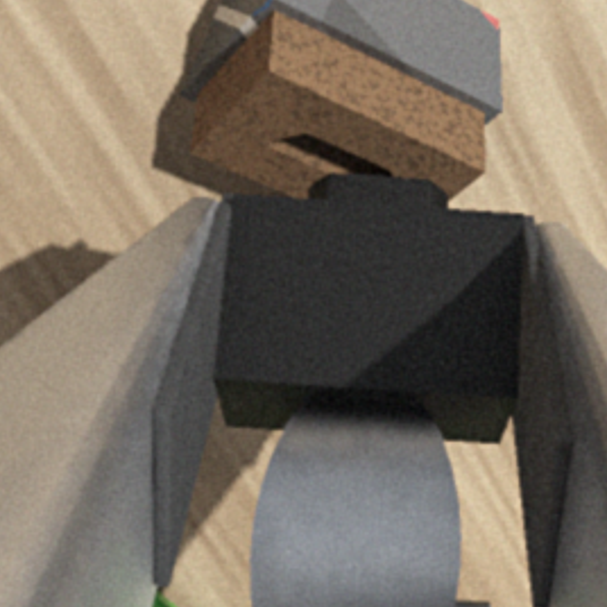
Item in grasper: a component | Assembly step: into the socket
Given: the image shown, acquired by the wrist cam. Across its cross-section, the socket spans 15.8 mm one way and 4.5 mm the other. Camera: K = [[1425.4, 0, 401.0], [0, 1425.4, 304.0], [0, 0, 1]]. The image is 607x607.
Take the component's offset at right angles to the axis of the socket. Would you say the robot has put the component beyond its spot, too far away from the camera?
No

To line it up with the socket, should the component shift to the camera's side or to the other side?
the other side

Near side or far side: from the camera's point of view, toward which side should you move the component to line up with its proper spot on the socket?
Far side

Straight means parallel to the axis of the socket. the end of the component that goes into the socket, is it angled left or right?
right

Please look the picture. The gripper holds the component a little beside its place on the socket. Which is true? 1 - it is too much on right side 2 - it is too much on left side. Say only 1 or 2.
1

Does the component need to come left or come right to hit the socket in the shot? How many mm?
Left, 4.3 mm

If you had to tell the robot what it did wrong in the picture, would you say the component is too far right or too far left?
I'd say it's too far right.

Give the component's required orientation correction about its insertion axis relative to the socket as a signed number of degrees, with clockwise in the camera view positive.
33°

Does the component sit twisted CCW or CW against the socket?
It sits twisted 33° CCW.

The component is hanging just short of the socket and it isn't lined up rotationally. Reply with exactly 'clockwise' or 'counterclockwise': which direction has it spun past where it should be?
counterclockwise

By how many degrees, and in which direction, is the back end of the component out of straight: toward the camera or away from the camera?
11°, away from the camera
